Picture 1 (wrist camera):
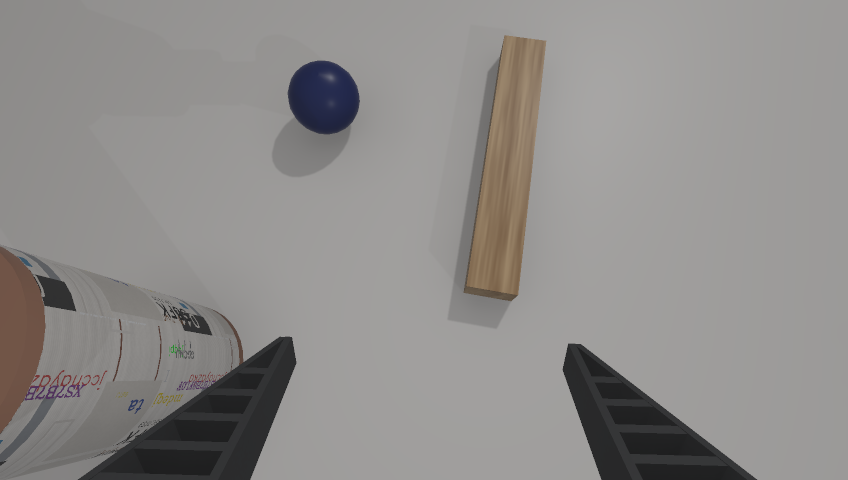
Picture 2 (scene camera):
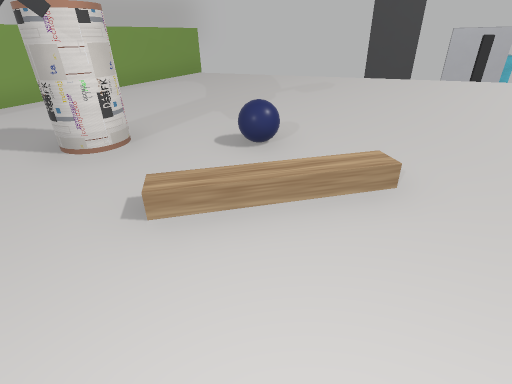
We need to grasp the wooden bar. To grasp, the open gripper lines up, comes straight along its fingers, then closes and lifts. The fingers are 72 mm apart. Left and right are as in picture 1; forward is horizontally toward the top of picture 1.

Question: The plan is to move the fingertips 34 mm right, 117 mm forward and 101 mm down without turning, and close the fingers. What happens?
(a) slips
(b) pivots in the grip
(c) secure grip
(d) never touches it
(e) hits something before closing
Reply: c

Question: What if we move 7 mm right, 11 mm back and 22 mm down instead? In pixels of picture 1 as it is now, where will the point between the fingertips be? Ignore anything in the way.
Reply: (450, 394)

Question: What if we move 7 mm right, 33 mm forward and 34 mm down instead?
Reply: (447, 265)
